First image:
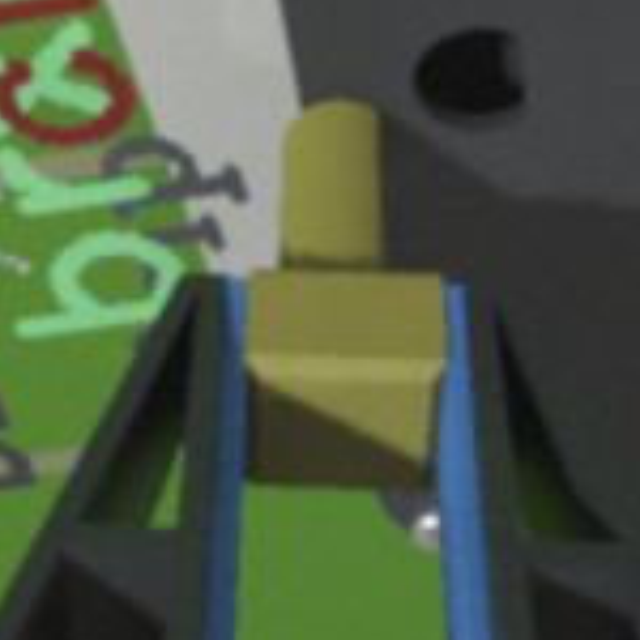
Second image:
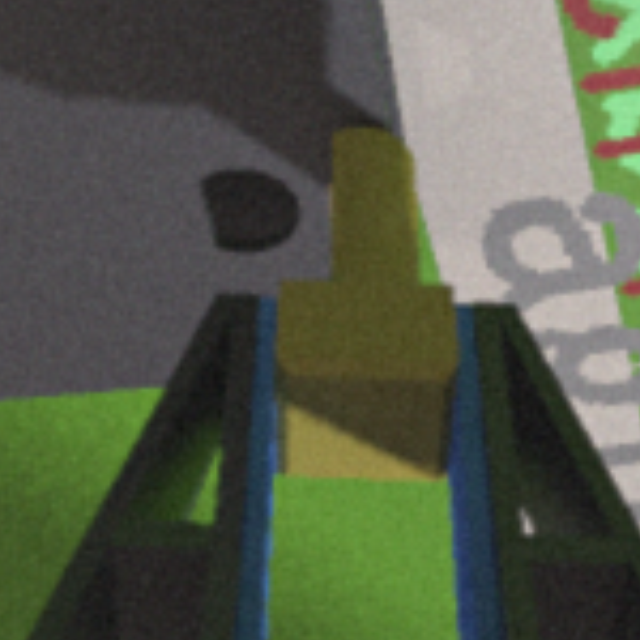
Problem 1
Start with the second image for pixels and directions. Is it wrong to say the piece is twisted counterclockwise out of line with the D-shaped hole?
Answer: Yes

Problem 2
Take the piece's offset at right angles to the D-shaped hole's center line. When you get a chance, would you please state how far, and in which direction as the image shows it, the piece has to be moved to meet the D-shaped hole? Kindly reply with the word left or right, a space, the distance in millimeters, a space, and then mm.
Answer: left 10.9 mm

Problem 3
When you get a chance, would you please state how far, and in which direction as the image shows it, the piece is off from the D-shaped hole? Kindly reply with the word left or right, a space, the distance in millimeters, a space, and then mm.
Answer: right 10.9 mm

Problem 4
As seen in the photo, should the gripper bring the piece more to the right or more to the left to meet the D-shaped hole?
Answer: It should bring it more to the left.

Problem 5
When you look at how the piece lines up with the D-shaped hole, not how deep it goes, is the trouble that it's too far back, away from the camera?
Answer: No

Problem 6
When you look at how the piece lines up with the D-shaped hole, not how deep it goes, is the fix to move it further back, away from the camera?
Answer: Yes

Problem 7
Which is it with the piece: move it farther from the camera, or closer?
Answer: Move it farther from the camera, 7.0 mm.
